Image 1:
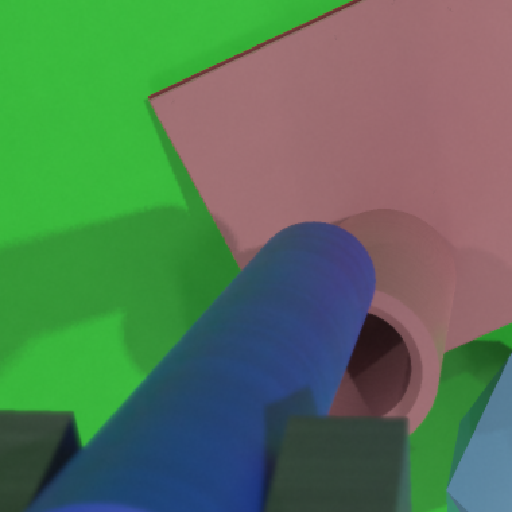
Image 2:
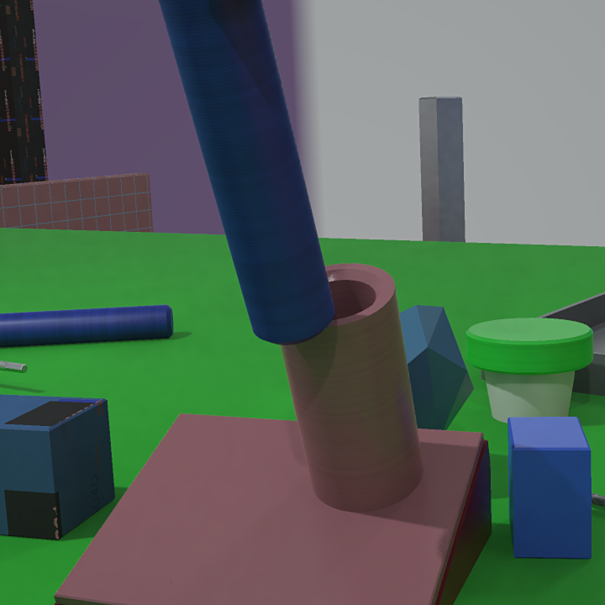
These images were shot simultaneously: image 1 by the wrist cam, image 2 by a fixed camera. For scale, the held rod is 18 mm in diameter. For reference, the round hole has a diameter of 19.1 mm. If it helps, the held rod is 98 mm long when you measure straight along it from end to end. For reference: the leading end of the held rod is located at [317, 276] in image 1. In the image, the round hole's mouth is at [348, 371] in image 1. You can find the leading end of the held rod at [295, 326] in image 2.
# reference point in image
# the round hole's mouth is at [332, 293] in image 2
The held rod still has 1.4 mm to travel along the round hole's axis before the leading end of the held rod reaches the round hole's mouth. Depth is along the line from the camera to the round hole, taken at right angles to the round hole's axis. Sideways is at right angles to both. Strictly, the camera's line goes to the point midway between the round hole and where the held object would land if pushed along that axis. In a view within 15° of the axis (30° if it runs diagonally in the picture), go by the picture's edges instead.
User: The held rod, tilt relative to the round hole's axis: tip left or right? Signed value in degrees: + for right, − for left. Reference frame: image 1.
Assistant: 0

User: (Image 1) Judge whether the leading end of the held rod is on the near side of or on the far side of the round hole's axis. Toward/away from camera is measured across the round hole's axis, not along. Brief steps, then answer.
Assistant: Image 1: tip at [317, 276], round hole at [348, 371]
Image 2: tip at [295, 326], round hole at [332, 293]
Let g be the gap along the axis, d the offset away from image 1's camera, and s the offset to the right in image 1
s ≈ -10.6 mm
In image 1 it looks -11.6 mm out along the axis: 0.38 g + 0.92 d + 0.07 s = -11.6
In image 2 it looks -5.3 mm out along the axis: 0.87 g + 0.13 d + 0.47 s = -5.3
Solving: g = 1.5 mm, d = -12.4 mm
Answer: near side

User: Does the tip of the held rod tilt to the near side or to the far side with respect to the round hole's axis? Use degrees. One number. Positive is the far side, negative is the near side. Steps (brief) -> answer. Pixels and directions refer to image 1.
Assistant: If it were straight, the held rod would be seen about 19° from end-on
It's seen about 17° from end-on
Its tail end leans 19 - 17 = 2° to the near side, so its tip points to the far side
Answer: 2
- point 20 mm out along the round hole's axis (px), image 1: [328, 424]
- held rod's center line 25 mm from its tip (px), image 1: [287, 325]
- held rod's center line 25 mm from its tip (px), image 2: [268, 222]
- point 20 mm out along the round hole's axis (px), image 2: [317, 213]
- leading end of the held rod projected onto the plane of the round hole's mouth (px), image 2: [296, 332]
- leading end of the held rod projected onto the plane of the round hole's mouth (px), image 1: [318, 274]
